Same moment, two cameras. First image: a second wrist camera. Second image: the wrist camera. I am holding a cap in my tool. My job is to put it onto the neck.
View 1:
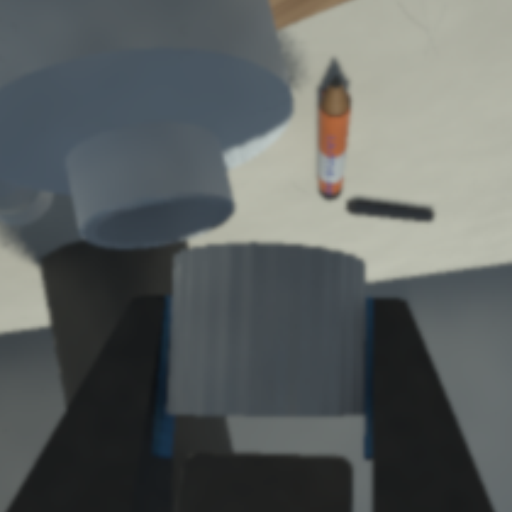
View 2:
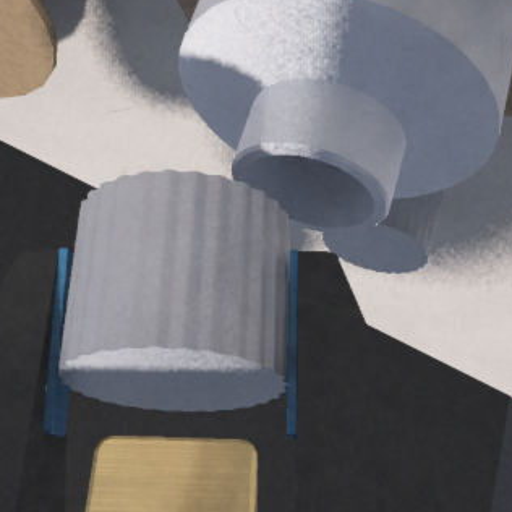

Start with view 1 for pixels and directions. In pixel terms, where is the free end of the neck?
[160, 224]
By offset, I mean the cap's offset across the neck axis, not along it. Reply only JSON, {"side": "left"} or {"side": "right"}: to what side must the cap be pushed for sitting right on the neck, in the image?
{"side": "left"}
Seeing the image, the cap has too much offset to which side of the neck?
The right
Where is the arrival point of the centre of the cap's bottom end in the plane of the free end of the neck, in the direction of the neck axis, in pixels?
[257, 203]
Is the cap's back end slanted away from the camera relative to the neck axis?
Yes
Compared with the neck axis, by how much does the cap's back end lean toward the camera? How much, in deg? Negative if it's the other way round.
-3
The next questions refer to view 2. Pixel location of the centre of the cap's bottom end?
[186, 224]
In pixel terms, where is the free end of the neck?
[308, 193]
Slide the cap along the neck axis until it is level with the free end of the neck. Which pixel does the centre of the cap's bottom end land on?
[207, 165]
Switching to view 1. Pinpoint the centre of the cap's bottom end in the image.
[271, 263]
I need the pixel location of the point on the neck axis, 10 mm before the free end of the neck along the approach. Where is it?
[172, 279]
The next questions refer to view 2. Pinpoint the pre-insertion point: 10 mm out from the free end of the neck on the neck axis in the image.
[292, 246]
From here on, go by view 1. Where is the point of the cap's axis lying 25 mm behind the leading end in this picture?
[267, 406]
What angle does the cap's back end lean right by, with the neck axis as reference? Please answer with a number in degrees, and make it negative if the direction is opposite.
-14
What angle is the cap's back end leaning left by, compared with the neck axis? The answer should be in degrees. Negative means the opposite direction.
14
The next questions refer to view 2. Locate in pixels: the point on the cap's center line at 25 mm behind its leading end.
[174, 375]
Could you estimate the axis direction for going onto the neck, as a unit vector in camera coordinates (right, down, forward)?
[0.27, -0.88, 0.39]
